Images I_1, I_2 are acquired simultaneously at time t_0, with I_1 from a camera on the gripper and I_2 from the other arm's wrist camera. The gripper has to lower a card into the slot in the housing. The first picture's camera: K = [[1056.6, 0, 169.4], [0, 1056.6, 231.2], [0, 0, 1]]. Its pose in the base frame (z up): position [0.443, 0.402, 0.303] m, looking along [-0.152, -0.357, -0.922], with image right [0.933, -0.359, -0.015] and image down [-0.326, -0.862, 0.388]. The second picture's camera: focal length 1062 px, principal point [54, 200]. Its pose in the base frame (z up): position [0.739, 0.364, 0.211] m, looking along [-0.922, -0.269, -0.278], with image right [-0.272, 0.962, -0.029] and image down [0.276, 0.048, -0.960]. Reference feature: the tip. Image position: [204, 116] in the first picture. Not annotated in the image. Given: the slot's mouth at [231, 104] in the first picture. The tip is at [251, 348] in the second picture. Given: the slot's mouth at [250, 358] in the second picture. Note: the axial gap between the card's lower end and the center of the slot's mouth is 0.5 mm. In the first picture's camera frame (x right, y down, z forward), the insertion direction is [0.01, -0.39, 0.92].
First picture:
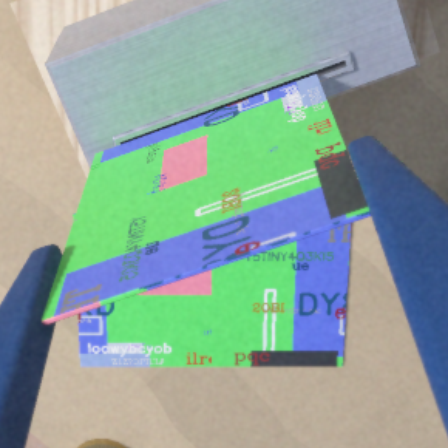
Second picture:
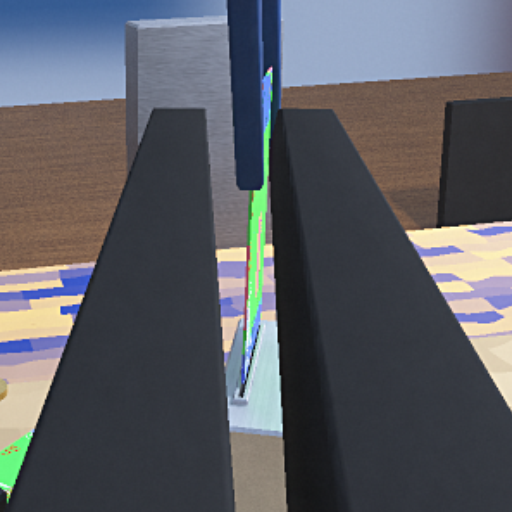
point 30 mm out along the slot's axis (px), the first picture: [237, 146]
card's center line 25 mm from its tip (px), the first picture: [204, 149]
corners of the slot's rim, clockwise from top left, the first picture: [123, 141], [341, 61], [343, 67], [125, 147]
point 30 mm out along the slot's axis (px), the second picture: [252, 268]
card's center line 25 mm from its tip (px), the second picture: [255, 274]
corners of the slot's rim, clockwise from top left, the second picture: [255, 325], [260, 326], [243, 396], [238, 395]
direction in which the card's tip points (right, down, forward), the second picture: [0.01, 0.96, 0.27]
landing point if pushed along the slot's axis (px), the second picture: [251, 349]
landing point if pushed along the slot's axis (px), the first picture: [204, 115]
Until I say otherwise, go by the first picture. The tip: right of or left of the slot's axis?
left
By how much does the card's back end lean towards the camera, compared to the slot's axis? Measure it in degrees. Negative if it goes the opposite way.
1
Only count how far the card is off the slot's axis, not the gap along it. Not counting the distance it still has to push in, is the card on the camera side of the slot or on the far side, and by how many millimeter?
On the far side, 1.8 mm.
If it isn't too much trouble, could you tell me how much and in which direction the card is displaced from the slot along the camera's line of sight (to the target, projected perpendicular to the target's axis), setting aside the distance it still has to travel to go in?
1.8 mm away from the camera
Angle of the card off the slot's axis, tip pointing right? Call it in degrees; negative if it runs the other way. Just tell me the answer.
1
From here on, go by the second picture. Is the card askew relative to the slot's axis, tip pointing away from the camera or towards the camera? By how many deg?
1° towards
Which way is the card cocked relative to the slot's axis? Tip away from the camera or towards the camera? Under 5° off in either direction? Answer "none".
none
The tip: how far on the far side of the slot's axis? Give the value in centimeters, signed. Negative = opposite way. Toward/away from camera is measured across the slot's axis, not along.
0.67
